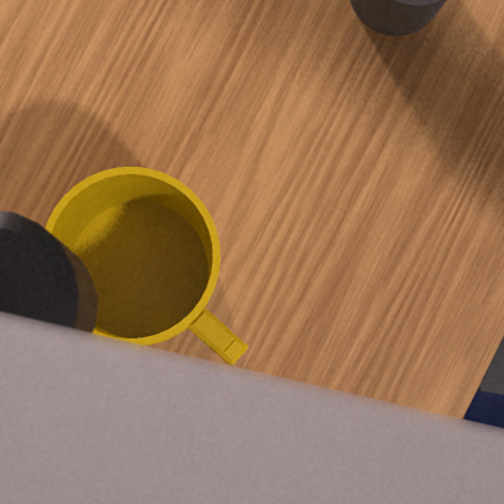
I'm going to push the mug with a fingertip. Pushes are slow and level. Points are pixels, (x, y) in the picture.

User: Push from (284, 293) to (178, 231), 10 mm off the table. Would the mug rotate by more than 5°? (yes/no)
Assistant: yes
